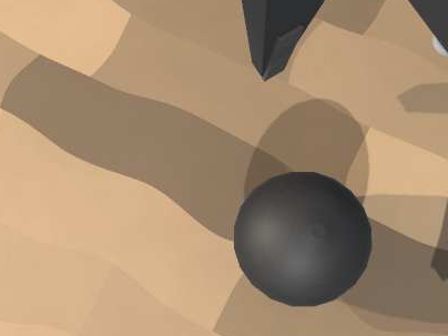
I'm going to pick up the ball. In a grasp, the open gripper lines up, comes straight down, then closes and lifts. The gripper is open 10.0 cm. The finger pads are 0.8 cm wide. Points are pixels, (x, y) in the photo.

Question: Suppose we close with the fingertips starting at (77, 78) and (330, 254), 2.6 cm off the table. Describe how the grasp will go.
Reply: A finger hits the ball on the way in.
